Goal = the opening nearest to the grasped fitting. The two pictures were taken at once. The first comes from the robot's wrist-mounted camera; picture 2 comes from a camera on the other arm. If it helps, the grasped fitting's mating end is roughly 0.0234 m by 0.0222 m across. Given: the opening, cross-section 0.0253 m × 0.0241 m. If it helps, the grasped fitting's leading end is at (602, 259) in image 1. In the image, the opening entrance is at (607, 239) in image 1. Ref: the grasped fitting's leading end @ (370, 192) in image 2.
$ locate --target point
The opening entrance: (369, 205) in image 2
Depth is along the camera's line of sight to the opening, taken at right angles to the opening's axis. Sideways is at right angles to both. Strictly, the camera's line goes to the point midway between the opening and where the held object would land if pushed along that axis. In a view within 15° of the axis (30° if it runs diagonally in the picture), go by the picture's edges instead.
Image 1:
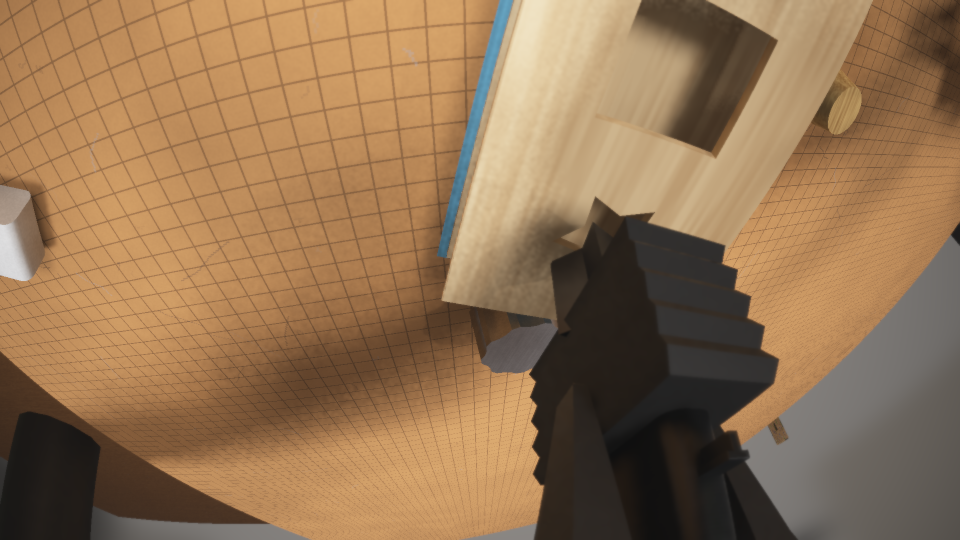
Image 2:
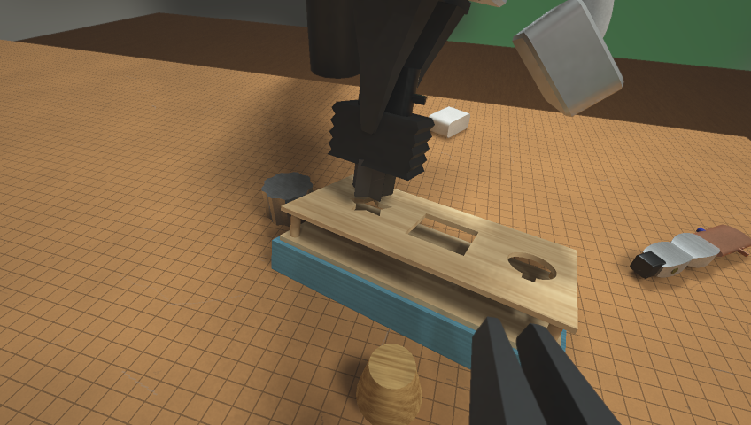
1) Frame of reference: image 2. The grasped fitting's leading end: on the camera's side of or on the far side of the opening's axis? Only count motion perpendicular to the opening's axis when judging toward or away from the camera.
Far side

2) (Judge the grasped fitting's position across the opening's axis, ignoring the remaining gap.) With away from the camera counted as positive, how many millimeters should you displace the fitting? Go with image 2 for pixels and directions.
-2.3 mm
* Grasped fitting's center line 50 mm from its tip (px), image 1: (647, 475)
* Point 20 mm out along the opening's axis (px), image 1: (624, 302)
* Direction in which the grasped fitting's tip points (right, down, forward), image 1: [0.02, -0.70, 0.71]
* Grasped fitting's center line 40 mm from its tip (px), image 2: (382, 120)
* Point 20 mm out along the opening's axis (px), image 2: (374, 171)
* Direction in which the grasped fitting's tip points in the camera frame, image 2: [-0.15, 0.89, 0.43]
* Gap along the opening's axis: 6.4 mm
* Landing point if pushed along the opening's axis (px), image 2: (369, 203)
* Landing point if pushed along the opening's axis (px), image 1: (598, 240)
